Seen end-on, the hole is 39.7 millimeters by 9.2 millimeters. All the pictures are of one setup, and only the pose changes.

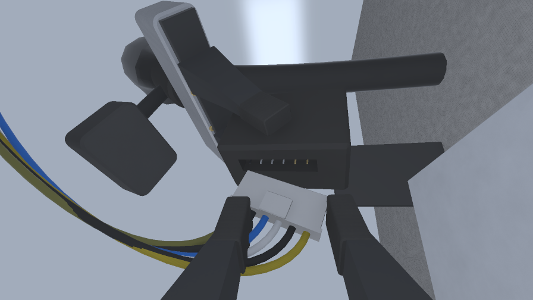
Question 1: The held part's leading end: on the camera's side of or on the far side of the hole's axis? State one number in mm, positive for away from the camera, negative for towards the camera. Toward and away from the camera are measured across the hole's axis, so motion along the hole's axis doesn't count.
-1.2
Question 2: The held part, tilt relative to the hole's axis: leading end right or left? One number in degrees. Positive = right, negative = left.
13
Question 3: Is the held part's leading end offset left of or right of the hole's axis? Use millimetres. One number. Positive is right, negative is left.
6.3
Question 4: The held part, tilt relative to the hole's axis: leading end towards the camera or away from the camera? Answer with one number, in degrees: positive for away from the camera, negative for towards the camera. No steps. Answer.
-4
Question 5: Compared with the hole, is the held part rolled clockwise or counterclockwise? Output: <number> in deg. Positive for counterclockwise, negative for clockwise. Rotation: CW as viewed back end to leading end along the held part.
-8
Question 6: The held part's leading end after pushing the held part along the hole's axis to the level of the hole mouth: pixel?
(289, 166)

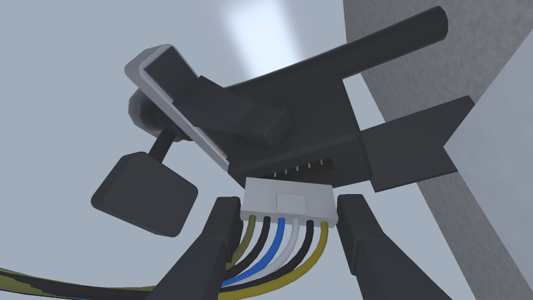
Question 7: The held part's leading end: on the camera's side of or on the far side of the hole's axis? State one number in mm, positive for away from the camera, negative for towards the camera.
0.8
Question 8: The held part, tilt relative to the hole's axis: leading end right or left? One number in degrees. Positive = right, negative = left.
0
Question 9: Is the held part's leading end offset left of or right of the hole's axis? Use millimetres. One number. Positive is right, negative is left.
-2.0
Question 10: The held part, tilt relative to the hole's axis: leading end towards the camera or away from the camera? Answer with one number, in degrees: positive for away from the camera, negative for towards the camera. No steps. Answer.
0
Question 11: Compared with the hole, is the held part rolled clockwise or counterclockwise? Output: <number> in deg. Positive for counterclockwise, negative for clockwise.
-33
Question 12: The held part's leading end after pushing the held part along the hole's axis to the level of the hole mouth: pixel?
(287, 175)

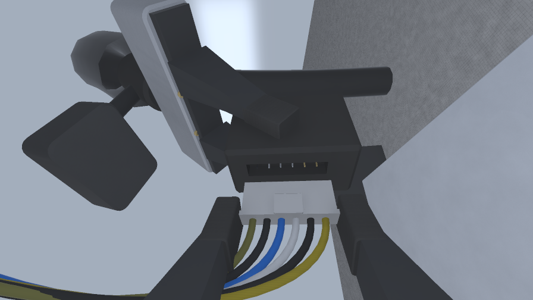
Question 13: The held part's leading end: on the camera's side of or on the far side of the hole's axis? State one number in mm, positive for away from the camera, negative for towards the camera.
0.0
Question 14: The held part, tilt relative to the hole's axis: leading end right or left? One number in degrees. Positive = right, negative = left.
0
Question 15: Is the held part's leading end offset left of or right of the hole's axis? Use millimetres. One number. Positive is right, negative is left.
0.0
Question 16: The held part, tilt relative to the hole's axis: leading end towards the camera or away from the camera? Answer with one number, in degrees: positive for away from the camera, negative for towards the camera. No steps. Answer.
0
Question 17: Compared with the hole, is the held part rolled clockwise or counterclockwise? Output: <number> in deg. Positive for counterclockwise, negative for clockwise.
0
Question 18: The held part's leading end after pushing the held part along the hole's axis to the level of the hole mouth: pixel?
(286, 169)

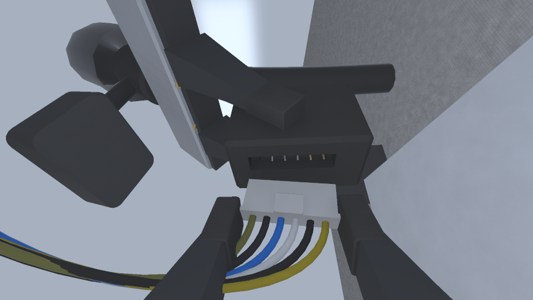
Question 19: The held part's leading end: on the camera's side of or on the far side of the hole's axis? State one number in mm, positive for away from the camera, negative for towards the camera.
8.4
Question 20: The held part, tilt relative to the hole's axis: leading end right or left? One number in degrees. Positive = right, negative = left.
6
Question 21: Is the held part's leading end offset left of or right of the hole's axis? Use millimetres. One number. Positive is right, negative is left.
-0.8
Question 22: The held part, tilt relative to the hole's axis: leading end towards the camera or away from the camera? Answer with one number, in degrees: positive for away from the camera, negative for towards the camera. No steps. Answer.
1
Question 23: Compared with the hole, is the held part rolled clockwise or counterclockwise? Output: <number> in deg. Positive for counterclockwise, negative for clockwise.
0
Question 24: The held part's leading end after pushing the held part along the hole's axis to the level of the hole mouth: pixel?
(290, 173)

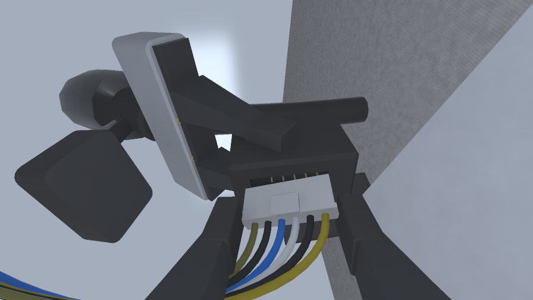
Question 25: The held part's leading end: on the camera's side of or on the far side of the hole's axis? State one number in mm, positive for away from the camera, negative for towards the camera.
-5.9
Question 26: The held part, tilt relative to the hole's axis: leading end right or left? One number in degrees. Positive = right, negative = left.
7
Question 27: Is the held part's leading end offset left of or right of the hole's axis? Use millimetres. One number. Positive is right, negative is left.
-1.5
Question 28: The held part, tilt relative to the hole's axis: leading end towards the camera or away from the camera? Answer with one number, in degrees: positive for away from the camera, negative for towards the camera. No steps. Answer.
-8
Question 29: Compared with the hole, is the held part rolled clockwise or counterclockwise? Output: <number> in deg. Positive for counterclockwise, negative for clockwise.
14
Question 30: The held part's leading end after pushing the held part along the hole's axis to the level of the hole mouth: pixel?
(285, 173)

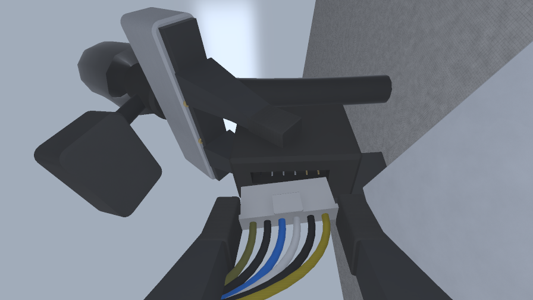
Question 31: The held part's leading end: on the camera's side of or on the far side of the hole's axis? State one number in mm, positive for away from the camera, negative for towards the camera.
-4.9
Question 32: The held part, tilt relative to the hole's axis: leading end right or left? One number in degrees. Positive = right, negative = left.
-7
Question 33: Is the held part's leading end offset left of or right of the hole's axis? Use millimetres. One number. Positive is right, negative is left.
-3.1
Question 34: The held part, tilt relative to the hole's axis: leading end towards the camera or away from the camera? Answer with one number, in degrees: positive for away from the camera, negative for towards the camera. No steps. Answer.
1
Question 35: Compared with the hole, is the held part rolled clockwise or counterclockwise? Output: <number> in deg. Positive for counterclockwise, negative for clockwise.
0
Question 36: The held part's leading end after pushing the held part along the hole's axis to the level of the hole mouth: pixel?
(283, 171)
